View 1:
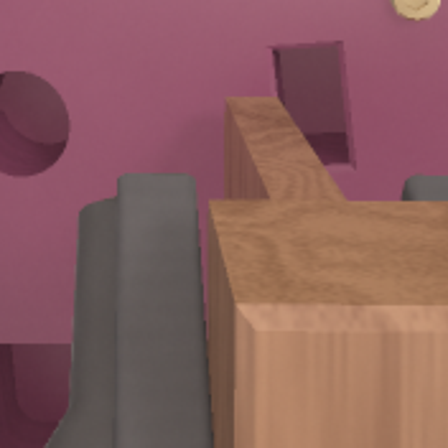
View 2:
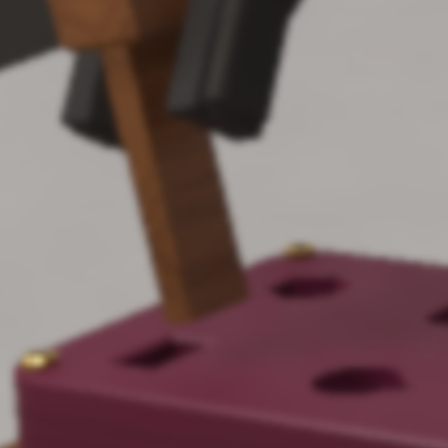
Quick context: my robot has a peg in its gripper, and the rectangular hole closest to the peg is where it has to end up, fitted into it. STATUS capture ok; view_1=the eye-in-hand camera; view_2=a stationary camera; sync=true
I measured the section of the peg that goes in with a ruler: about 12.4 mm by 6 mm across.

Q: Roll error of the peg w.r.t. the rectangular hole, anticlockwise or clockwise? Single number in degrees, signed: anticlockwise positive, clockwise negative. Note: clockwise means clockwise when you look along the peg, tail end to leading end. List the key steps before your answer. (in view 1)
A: Across its leading end, its midline runs from [224, 150] to [276, 151]
Matched to the rectangular hole, that would run from [224, 153] to [276, 148]
So it's rolled about 6° clockwise
Answer: -6

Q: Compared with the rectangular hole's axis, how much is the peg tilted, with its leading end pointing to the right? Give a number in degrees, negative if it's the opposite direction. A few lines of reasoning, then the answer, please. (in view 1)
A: Leading end at [250, 151]
50 mm back along its center line: [347, 364]
If it were straight, that would be at [200, 386]
The difference has a component of 143.8 px to the right
At about 15.55 px/mm, that's 143.8 / 15.55 = 9.2 mm
Its tail end leans asin(9.2 / 50) = 11° that way, so its leading end points to the left
Answer: -11

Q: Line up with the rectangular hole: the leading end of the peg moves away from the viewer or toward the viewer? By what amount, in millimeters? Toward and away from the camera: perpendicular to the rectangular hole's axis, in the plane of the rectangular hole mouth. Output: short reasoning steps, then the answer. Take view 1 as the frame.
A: View 1: leading end at [250, 151], rectangular hole at [310, 108]
View 2: leading end at [208, 311], rectangular hole at [162, 351]
Let g be the gap along the axis, d the offset away from view 1's camera, and s the offset to the right in view 1
s ≈ -6.3 mm
In view 1 it looks 5.2 mm out along the axis: 0.26 g + 0.96 d + 0.09 s = 5.2
In view 2 it looks 5.3 mm out along the axis: 0.96 g + 0.17 d + 0.23 s = 5.3
Solving: g = 6.3 mm, d = 4.3 mm
Answer: Toward, 4.3 mm

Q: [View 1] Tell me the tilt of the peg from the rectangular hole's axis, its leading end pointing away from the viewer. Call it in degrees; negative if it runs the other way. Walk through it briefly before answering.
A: Leading end at [250, 151]
50 mm back along its center line: [347, 364]
If it were straight, that would be at [200, 386]
The difference has a component of 44.5 px toward the viewer
At about 14.94 px/mm, that's 44.5 / 14.94 = 3.0 mm
Its tail end leans asin(3.0 / 50) = 3° that way, so its leading end points away from the viewer
Answer: 3
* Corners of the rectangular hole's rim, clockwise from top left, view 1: [272, 51], [337, 47], [350, 165], [284, 168]
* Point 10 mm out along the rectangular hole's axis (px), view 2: [158, 287]
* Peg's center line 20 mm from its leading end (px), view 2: [178, 183]
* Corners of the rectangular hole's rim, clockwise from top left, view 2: [112, 361], [173, 335], [212, 341], [152, 367]
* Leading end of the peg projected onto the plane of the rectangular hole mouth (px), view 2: [211, 351]
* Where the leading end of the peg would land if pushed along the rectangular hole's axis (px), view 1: [253, 134]

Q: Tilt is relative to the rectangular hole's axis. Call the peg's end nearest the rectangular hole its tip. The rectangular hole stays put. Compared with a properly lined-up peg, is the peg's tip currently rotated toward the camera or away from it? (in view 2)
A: The tip is rotated 7° toward the camera.

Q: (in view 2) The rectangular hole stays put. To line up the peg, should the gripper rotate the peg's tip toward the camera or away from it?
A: Rotate the tip 7° away from the camera.
